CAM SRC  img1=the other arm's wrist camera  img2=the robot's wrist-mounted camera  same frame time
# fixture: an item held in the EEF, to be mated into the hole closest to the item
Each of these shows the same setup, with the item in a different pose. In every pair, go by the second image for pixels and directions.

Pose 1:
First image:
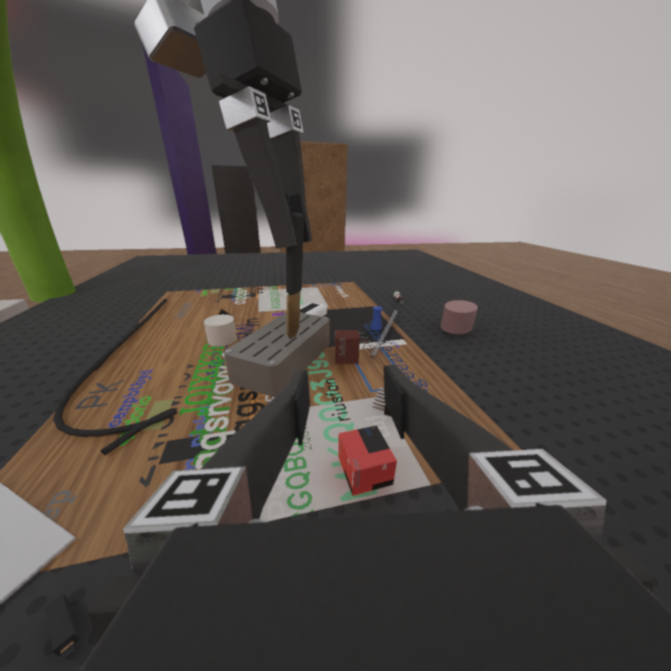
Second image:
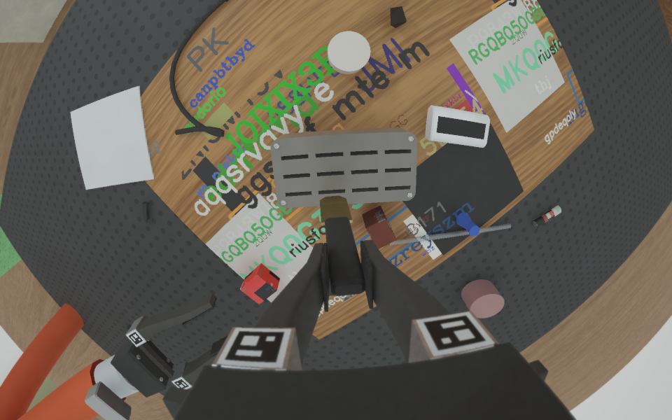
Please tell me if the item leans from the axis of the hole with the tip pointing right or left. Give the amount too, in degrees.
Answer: Left, 3 degrees
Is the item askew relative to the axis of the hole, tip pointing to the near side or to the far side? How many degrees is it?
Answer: Near side, 3 degrees
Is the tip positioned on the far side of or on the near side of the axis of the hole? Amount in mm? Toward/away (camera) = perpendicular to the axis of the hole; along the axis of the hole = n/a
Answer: Far side, 2.5 mm
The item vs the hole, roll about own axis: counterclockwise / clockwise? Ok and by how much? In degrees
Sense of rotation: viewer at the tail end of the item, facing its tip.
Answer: 0 degrees
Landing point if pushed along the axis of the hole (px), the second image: [332, 194]

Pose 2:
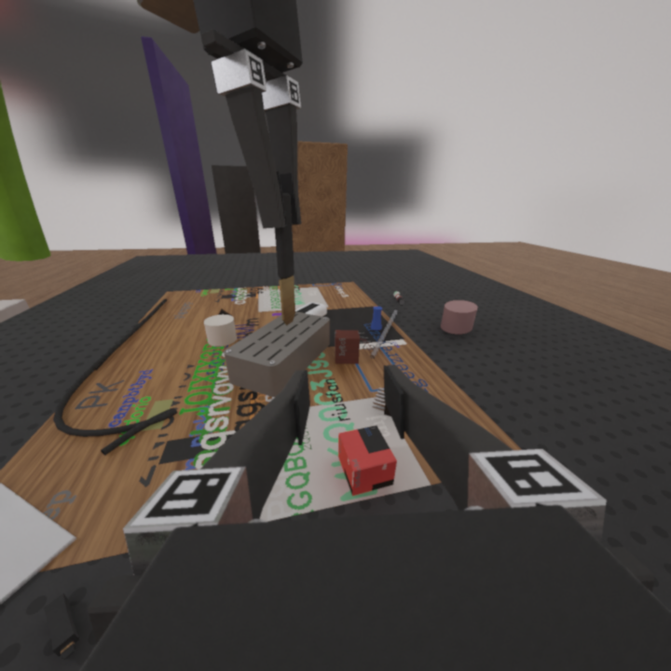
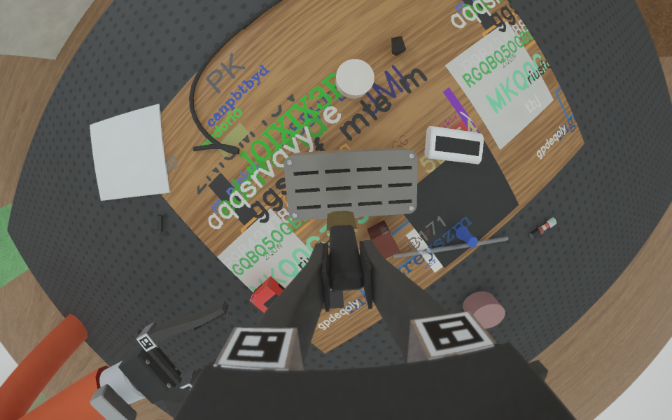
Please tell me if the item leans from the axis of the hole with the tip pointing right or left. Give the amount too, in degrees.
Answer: 0 degrees
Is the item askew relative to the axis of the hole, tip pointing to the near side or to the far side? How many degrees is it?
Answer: 0 degrees
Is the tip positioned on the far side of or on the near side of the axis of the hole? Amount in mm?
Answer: Near side, 0.3 mm
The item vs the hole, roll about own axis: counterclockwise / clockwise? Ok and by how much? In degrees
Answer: 0 degrees
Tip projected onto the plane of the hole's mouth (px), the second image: [339, 205]

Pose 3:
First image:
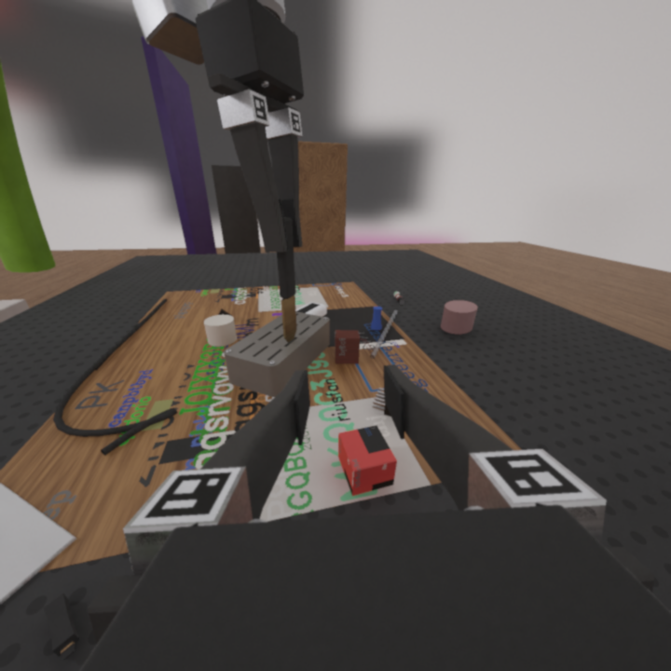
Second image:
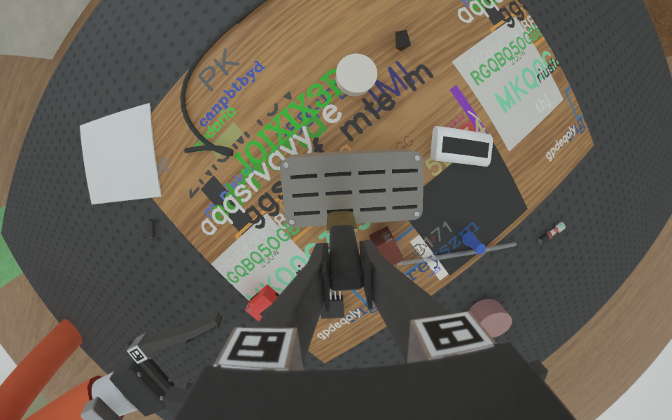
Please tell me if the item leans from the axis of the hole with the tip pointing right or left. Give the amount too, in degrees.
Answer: 0 degrees
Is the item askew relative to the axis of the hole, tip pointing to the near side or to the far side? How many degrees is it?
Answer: 0 degrees
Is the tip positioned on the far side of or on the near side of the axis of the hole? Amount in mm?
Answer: 0.0 mm
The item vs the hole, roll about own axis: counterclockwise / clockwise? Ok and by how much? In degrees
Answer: 0 degrees
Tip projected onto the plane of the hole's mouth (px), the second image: [340, 211]
